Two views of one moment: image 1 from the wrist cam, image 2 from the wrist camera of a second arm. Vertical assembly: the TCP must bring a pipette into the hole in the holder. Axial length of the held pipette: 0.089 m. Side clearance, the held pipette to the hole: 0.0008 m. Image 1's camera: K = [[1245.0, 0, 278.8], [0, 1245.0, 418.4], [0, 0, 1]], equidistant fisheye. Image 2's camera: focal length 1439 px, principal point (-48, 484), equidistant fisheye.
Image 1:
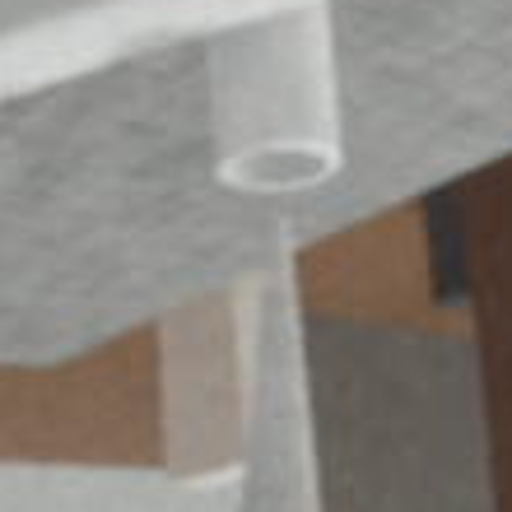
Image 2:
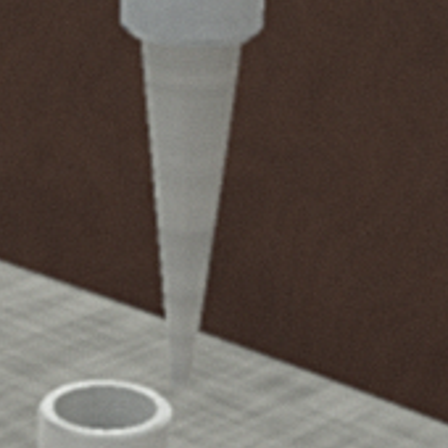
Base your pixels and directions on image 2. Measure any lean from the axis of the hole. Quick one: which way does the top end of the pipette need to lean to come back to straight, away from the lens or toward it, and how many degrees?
Away from the lens, 4°

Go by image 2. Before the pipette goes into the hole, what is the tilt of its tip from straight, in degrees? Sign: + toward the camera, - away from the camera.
-4°

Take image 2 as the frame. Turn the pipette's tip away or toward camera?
toward

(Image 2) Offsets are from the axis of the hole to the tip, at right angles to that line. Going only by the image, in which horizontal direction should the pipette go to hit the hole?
Leftward
